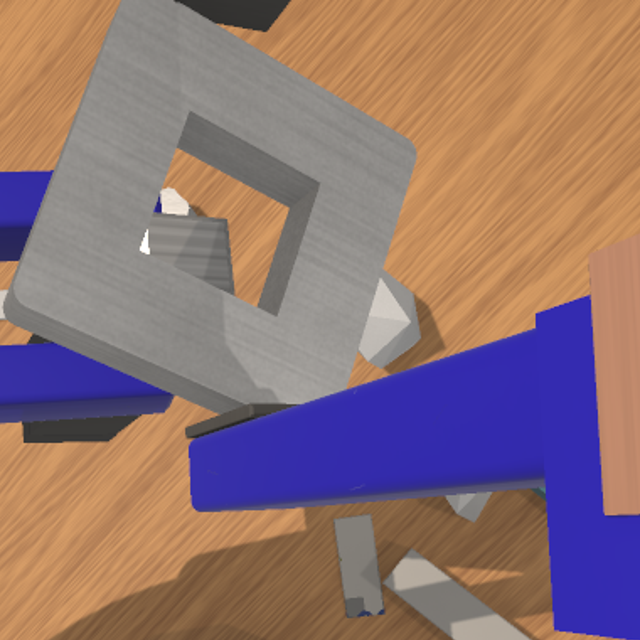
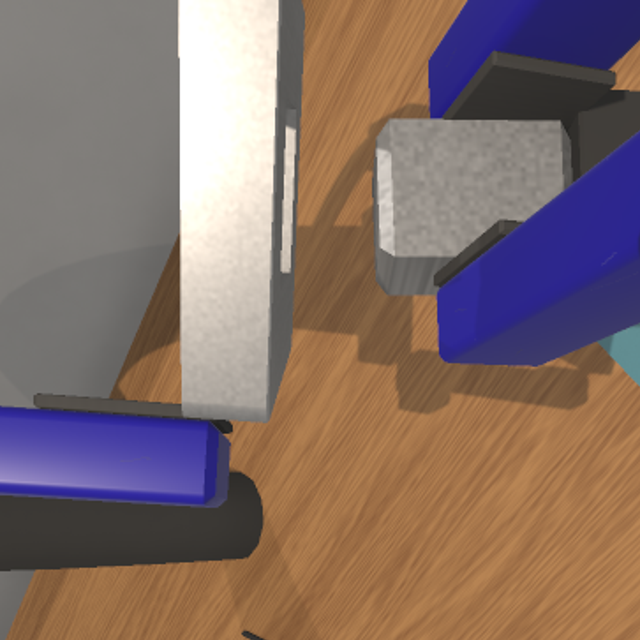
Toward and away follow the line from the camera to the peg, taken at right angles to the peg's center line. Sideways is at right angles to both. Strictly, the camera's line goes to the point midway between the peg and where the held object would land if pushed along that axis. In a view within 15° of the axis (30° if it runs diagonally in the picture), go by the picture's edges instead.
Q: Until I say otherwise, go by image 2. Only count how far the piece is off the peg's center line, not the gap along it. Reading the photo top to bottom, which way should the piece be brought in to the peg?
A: Toward the bottom
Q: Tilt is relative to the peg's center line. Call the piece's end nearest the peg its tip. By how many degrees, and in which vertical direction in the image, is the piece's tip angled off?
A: 5° down
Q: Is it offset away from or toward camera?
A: Toward
